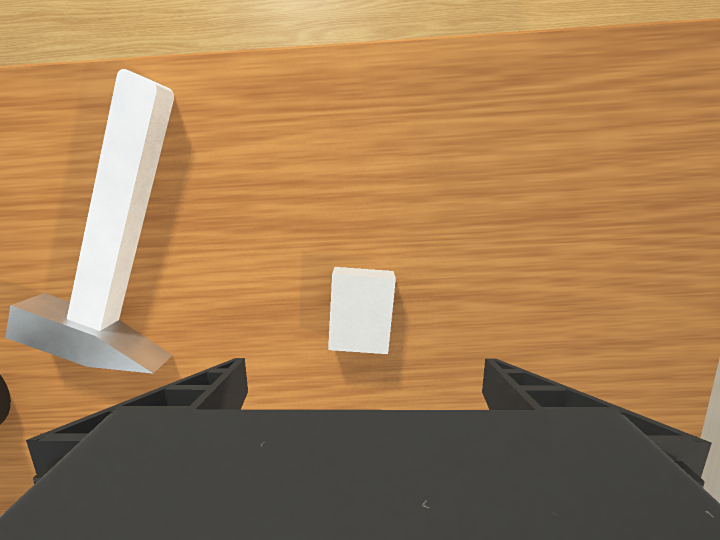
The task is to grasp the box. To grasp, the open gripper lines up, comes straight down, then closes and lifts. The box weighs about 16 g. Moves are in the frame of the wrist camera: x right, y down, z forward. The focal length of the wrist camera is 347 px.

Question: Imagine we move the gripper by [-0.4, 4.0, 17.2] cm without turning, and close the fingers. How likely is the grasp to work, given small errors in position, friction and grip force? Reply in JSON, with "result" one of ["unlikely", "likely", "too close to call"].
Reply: {"result": "unlikely"}

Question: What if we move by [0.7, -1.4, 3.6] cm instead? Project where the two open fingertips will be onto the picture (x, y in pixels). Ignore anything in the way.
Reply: [286, 319] and [469, 319]

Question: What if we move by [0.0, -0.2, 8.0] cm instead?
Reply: [291, 329] and [434, 329]

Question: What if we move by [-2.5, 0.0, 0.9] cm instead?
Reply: [189, 367] and [409, 367]

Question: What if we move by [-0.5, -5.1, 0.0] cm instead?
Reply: [231, 232] and [468, 231]
